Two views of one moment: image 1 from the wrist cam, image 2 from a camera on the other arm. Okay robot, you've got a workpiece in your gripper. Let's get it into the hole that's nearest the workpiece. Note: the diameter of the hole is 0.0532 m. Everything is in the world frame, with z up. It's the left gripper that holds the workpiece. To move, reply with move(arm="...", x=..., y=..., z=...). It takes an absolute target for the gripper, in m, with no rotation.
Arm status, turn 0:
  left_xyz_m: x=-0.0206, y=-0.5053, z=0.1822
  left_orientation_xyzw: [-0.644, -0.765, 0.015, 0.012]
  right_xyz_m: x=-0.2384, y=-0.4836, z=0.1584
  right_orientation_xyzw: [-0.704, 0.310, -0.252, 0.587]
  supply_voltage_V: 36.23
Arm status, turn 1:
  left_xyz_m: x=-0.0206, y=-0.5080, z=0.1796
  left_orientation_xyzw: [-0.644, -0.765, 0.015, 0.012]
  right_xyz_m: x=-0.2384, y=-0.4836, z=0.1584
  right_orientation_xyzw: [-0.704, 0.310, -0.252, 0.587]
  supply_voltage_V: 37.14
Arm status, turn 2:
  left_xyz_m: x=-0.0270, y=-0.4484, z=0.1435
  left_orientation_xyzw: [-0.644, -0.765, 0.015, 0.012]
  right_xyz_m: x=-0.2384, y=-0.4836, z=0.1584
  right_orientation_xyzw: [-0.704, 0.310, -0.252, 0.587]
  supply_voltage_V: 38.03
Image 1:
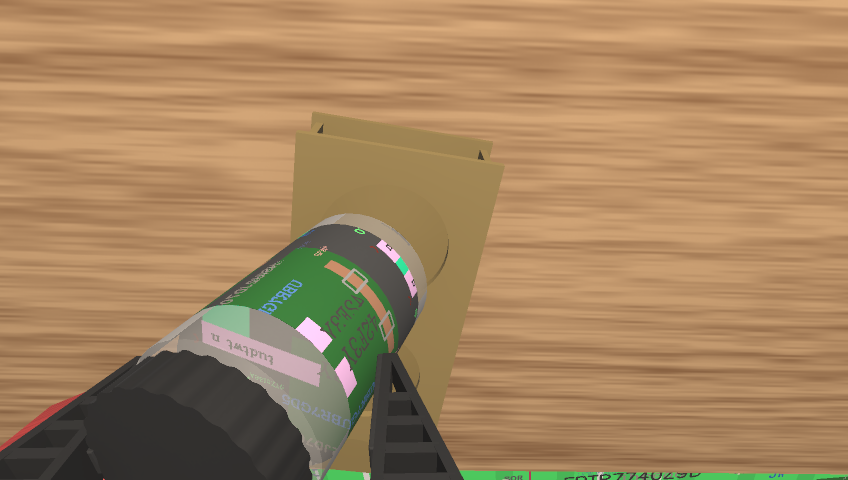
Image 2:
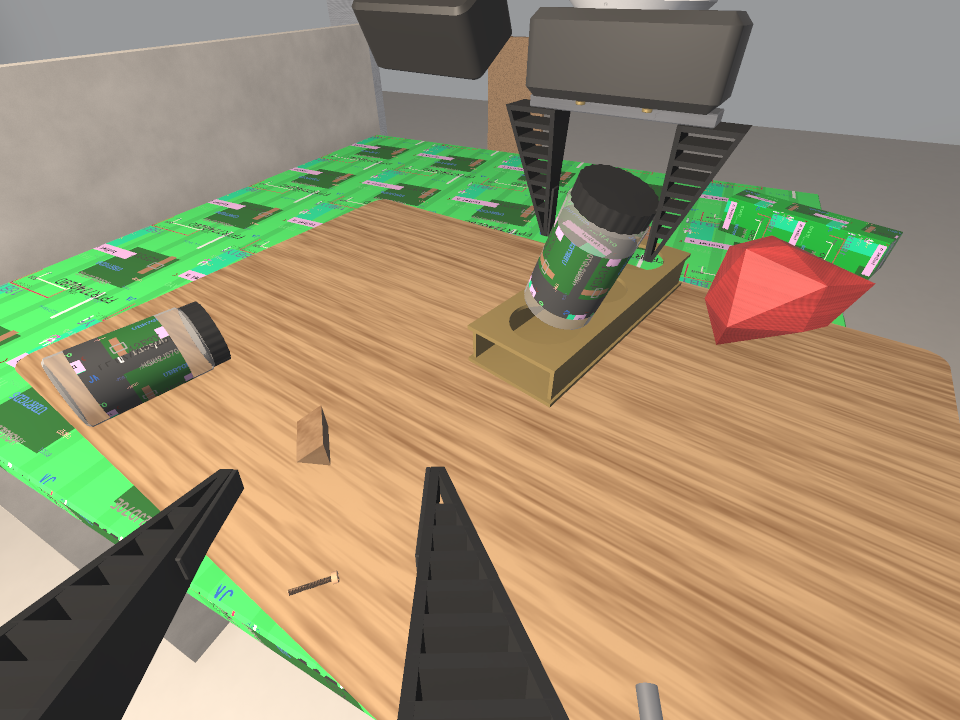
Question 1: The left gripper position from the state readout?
x=-0.0270, y=-0.4484, z=0.1435
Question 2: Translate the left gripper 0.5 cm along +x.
move(arm="left", x=-0.0220, y=-0.4484, z=0.1435)
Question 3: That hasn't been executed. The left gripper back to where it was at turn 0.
move(arm="left", x=-0.0206, y=-0.5053, z=0.1822)
